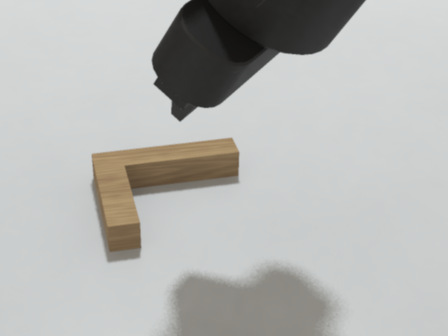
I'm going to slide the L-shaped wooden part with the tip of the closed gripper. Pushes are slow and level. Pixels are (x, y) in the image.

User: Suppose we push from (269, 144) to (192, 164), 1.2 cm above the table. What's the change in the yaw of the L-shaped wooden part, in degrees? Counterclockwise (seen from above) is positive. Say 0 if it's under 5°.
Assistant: 0
